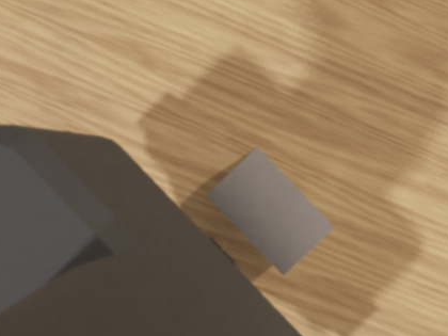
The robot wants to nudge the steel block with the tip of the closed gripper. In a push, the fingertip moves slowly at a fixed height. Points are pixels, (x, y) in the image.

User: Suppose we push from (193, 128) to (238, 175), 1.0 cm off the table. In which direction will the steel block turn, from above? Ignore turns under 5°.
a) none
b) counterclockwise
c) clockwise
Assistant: a
